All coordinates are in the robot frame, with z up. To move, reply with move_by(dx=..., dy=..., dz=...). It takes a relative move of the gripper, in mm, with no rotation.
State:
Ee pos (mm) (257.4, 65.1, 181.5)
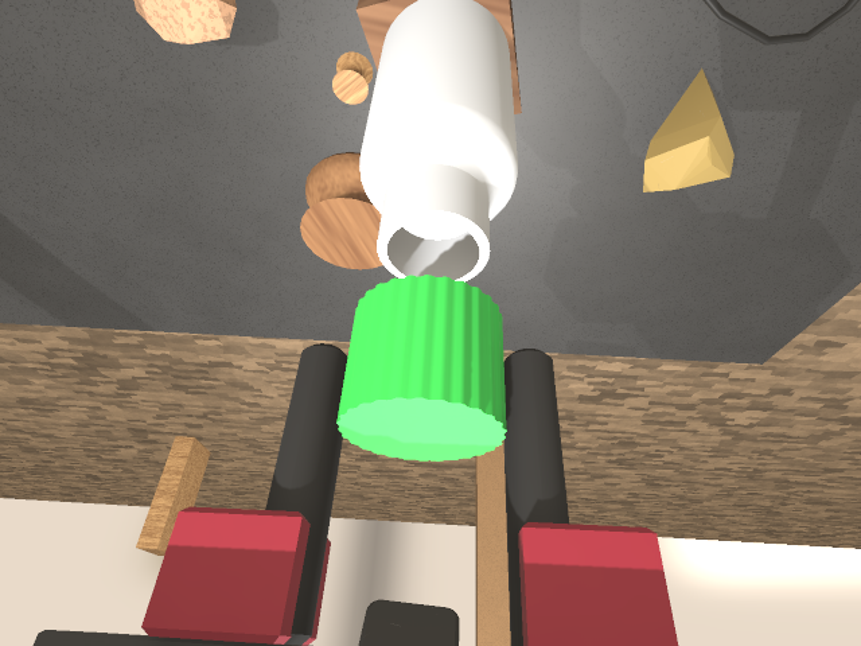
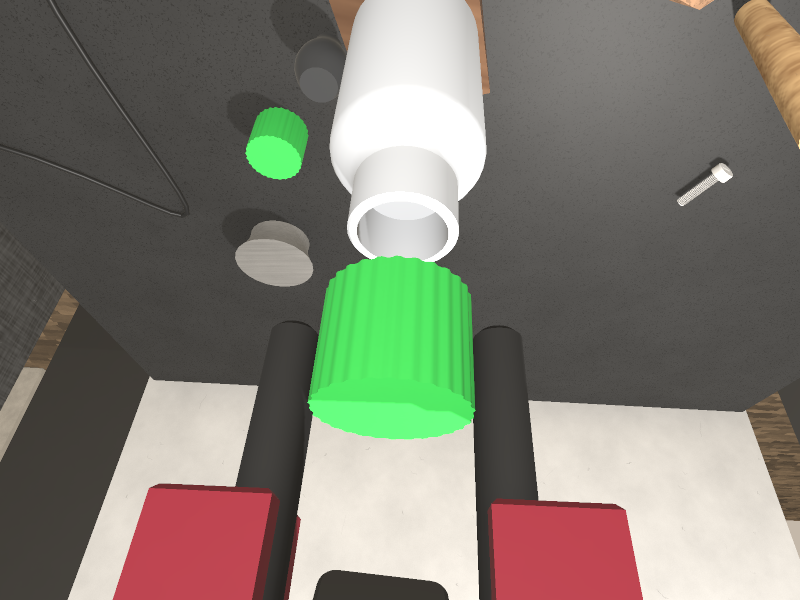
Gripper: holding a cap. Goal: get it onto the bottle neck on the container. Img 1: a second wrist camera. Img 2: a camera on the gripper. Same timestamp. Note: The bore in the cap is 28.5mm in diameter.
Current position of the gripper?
(257.4, 65.1, 181.5)
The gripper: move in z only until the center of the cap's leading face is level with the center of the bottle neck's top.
move_by(dx=0.0, dy=0.0, dz=-19.9)
